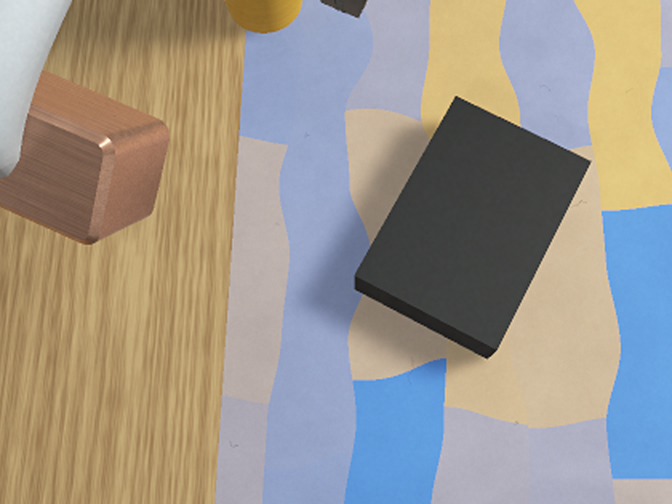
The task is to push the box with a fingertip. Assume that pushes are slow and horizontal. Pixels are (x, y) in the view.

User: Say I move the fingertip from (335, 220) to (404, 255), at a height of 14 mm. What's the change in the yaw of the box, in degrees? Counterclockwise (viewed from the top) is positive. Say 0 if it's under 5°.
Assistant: 16
